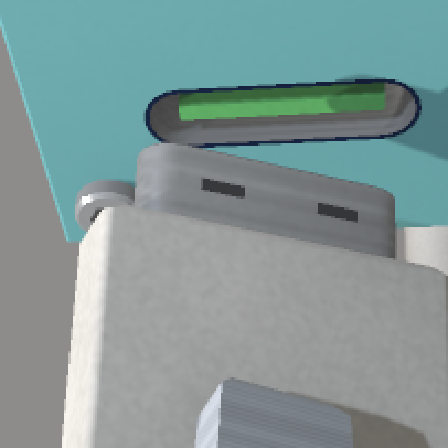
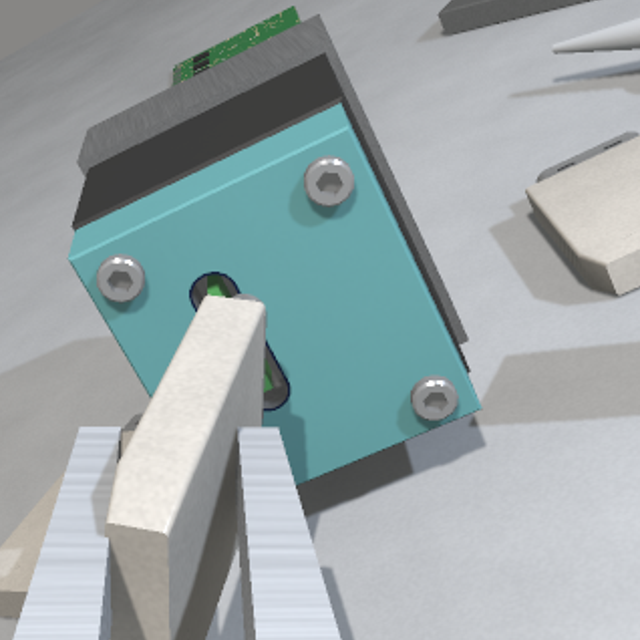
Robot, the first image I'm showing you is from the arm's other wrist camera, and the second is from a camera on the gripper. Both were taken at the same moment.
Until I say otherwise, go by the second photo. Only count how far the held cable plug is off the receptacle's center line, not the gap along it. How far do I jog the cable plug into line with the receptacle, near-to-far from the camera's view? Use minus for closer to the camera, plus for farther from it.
+1.0 mm
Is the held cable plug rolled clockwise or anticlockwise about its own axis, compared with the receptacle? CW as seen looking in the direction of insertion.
Clockwise
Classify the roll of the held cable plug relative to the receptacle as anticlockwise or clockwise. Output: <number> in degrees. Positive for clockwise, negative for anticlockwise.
28
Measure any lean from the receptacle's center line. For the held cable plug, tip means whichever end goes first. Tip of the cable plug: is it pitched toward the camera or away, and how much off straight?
Toward, 5°
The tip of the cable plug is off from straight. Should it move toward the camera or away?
away
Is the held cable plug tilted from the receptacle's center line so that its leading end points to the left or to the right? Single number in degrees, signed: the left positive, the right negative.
-15
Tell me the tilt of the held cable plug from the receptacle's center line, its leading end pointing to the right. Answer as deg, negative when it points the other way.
15
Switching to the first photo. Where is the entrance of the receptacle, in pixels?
[281, 114]
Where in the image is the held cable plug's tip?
[269, 178]
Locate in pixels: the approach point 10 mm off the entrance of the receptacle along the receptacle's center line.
[278, 199]
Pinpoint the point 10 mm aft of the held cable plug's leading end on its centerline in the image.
[265, 290]
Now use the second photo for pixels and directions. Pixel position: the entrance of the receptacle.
[240, 343]
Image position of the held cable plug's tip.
[245, 364]
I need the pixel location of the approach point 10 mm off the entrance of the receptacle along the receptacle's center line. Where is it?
[242, 376]
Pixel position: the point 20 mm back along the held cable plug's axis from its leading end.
[208, 452]
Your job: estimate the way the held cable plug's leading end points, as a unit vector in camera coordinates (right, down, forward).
[0.26, -0.48, 0.84]
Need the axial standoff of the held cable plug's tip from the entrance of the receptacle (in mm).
8.5
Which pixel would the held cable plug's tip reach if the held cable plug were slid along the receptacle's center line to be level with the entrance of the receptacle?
[243, 336]
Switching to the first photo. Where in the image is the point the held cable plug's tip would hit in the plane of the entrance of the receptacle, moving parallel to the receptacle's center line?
[271, 107]
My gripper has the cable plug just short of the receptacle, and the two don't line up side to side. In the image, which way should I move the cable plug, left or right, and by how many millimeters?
Right, 0.8 mm
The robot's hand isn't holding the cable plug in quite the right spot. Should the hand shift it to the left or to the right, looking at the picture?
It should shift it to the right.
